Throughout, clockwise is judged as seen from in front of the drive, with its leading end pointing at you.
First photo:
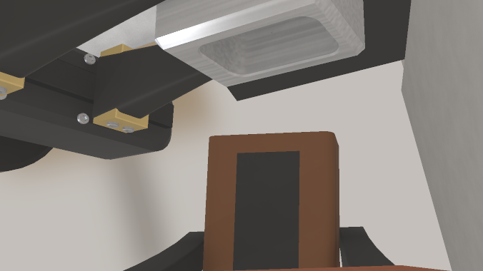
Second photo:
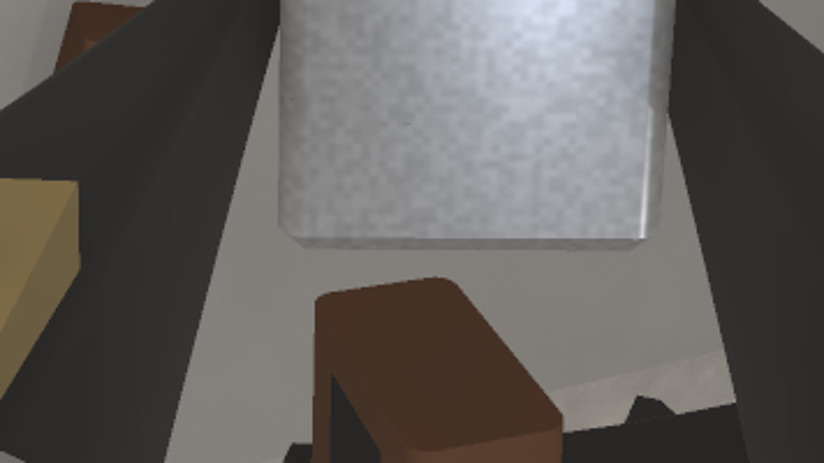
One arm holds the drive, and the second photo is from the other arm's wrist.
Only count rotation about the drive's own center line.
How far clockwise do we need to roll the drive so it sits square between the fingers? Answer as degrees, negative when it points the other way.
-8

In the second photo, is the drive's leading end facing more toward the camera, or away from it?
toward
